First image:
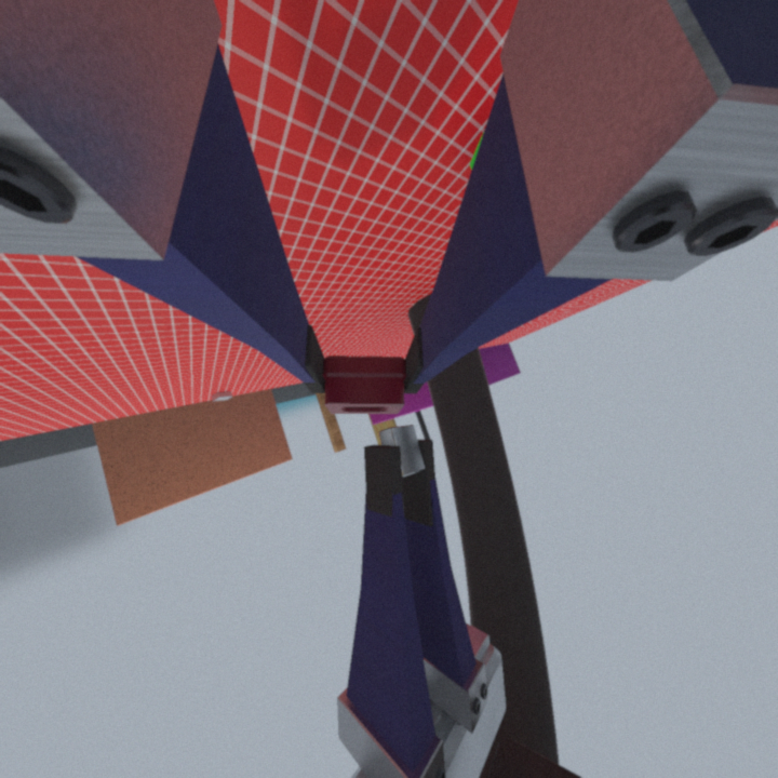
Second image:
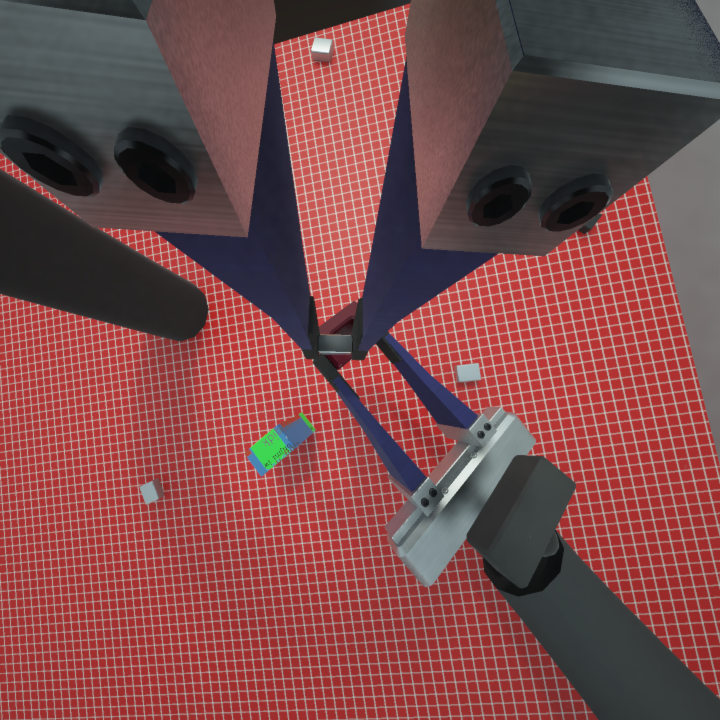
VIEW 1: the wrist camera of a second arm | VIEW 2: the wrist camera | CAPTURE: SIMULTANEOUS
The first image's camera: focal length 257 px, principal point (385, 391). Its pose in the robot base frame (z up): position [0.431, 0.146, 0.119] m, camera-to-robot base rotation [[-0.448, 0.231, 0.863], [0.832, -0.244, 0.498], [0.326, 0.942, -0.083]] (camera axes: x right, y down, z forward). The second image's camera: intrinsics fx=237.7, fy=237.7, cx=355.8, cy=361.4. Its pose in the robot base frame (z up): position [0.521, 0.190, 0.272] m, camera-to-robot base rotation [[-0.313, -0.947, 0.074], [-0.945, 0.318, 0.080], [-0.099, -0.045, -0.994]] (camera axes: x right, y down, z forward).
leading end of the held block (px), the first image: (396, 427)
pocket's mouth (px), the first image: (365, 409)
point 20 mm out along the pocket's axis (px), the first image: (364, 448)
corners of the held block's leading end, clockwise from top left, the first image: (378, 431), (390, 427), (413, 424), (401, 428)
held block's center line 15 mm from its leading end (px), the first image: (403, 457)
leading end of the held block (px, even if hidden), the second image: (335, 346)
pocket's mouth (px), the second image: (347, 331)
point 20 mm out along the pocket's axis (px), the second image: (354, 322)
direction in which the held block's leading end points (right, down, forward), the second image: [-0.09, 0.01, 1.00]
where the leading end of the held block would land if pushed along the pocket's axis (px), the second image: (333, 350)
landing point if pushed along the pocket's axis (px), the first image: (396, 408)

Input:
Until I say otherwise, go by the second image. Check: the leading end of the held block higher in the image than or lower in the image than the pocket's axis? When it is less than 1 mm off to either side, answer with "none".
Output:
lower

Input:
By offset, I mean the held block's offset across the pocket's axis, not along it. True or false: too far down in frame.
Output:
True

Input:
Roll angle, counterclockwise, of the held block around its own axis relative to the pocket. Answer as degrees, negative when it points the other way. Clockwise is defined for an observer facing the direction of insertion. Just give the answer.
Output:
-41

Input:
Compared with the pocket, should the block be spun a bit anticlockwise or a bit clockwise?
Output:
anticlockwise

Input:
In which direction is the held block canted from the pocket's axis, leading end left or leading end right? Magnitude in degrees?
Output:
8° right

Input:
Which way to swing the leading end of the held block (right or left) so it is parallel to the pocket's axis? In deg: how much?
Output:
8° left

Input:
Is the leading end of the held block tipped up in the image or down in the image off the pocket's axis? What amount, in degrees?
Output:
8° up

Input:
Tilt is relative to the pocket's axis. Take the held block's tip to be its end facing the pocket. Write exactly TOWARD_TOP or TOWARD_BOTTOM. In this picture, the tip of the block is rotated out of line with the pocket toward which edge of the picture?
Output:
TOWARD_TOP
